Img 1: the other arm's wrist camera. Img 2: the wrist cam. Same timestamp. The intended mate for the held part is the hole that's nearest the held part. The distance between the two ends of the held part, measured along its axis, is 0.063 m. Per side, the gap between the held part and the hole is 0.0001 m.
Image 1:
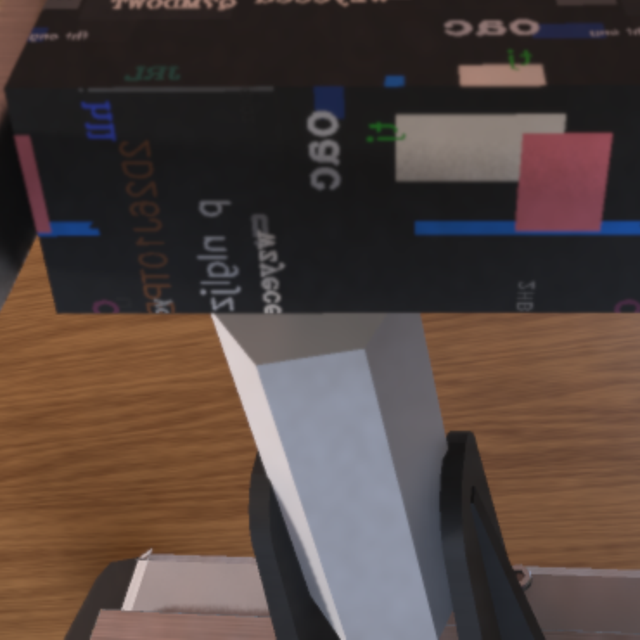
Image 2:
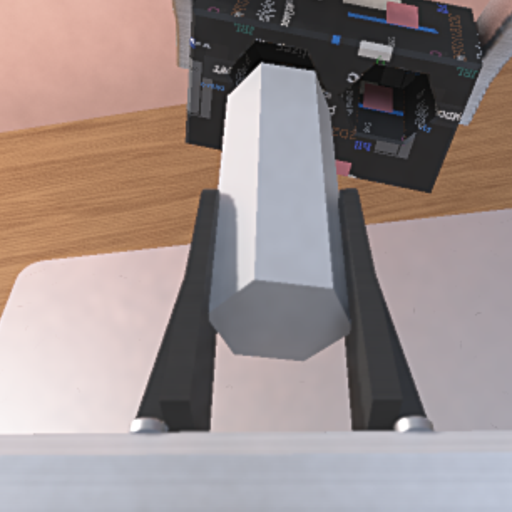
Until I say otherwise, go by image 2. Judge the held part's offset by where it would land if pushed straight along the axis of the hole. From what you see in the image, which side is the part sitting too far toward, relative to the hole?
The right
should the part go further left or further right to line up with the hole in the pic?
further left
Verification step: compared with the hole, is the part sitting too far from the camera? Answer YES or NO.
NO
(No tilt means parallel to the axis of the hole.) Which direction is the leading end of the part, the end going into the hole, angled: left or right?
left
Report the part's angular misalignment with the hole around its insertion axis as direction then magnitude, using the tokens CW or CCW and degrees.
CW 3
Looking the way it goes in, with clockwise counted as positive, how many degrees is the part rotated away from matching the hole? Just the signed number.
+3
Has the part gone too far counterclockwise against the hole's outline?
No
